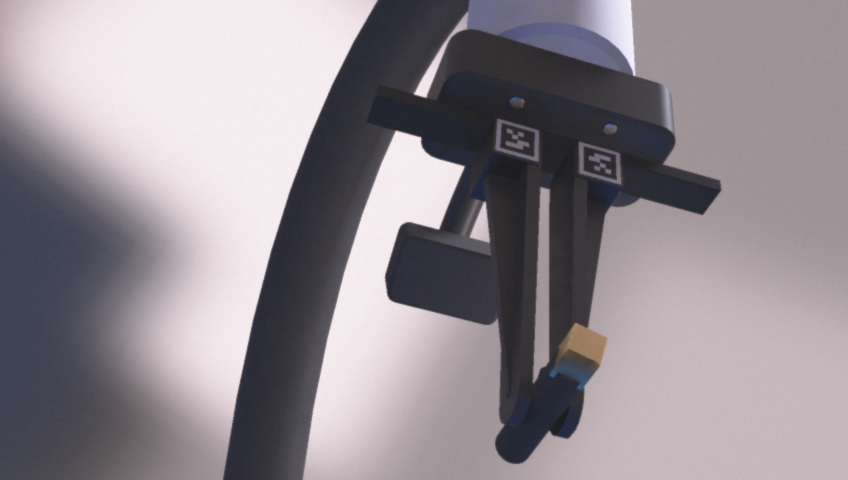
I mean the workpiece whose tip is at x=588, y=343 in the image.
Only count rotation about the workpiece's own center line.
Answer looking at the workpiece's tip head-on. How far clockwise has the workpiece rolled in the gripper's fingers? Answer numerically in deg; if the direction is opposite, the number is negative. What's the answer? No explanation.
+14

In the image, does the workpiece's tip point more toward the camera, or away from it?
Toward
